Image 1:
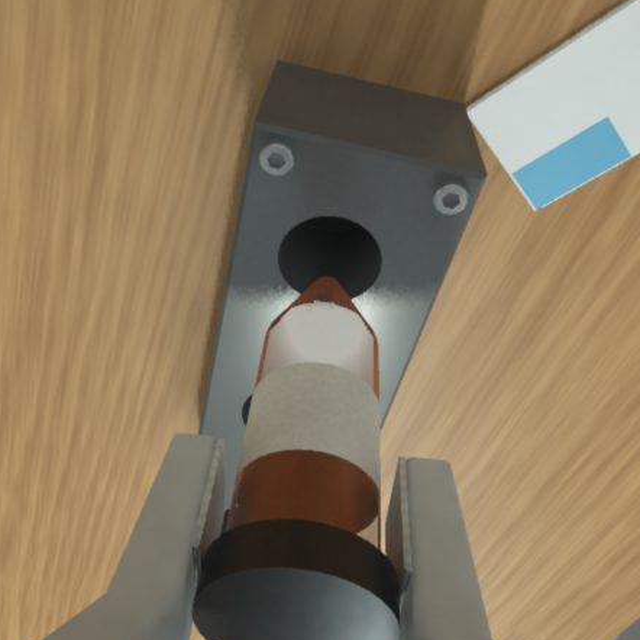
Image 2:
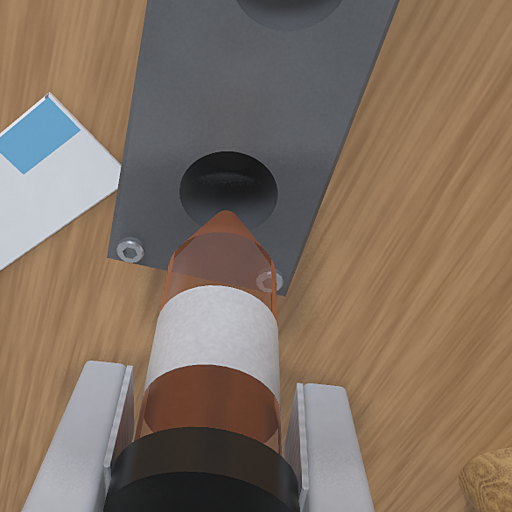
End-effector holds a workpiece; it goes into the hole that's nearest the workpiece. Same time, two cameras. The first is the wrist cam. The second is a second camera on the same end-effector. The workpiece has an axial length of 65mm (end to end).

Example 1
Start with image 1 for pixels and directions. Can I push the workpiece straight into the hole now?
Yes. It's lined up and straight, so slide it straight in.
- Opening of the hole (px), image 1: [329, 261]
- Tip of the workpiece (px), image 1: [326, 286]
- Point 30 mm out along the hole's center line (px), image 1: [320, 360]
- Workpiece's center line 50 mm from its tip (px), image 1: [305, 512]
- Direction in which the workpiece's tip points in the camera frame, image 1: [0.10, -0.56, 0.82]
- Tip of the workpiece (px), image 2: [226, 220]
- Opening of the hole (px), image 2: [228, 194]
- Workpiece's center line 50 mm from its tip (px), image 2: [209, 425]
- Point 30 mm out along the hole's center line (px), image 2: [220, 285]
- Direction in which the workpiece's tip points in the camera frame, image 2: [0.09, -0.54, 0.84]
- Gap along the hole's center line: 9.4 mm
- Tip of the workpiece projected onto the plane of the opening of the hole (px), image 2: [228, 195]
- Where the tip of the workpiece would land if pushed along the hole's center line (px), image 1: [329, 259]
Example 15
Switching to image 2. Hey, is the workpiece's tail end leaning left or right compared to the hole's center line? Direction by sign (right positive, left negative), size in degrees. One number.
0
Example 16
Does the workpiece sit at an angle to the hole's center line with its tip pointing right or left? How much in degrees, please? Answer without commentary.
0°
